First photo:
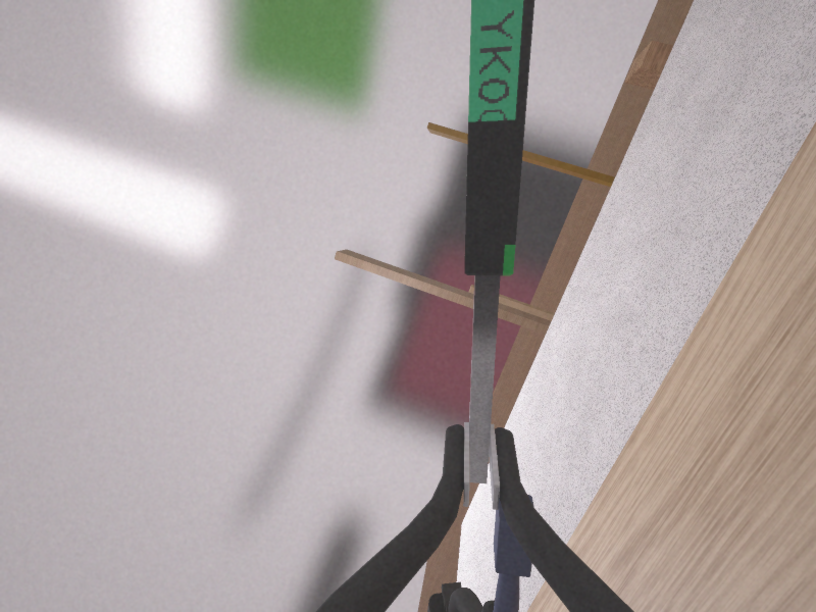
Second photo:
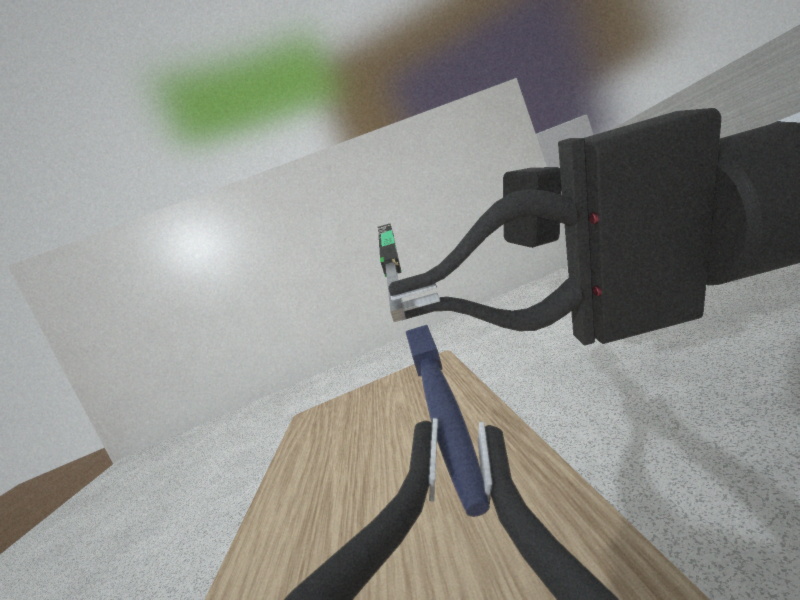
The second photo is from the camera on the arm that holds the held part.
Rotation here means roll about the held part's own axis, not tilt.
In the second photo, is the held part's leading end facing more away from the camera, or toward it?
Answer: Away
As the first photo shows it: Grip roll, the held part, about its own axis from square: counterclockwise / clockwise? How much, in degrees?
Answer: 14° clockwise
